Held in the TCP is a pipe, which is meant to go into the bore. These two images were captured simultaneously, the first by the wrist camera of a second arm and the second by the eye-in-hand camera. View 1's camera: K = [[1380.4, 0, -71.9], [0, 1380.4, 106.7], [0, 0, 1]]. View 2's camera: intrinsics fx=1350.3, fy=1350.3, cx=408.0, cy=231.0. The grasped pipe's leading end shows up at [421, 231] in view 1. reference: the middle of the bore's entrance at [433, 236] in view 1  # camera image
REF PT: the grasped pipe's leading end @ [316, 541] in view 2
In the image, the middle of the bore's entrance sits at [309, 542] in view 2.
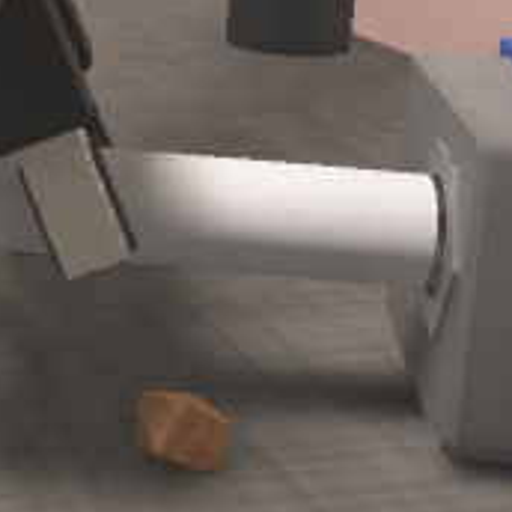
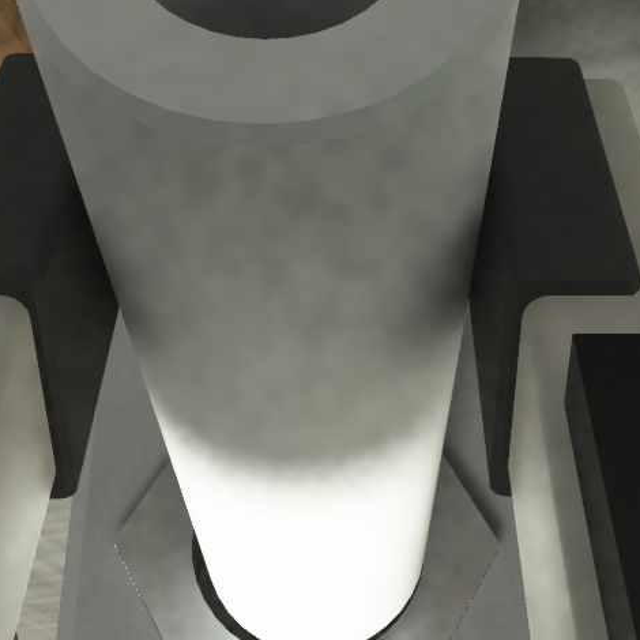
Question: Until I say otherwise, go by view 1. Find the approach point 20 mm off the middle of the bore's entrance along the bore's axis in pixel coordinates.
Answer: [331, 228]
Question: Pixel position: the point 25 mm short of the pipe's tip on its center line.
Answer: [296, 220]
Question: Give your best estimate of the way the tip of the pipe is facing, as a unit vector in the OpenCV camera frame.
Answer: [0.99, 0.08, -0.10]
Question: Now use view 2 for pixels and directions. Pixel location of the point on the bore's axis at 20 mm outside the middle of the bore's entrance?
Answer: [316, 474]
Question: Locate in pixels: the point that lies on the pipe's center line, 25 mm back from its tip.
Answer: [310, 461]
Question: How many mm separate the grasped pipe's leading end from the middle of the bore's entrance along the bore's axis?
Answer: 2 mm
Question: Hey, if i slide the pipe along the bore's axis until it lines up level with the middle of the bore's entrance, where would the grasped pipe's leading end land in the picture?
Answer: [315, 548]
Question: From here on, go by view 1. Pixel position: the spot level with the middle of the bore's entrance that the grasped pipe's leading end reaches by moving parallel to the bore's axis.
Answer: [433, 232]
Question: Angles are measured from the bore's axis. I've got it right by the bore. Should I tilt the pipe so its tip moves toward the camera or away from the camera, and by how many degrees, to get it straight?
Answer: Tip toward the camera, 4°
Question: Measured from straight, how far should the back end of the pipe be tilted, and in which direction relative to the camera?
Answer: 4°, away from the camera
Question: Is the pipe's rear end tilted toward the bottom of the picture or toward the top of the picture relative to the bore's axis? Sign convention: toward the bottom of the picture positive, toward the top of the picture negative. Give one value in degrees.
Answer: -1
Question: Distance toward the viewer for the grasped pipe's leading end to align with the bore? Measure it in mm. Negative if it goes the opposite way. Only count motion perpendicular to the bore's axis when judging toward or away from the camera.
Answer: 0
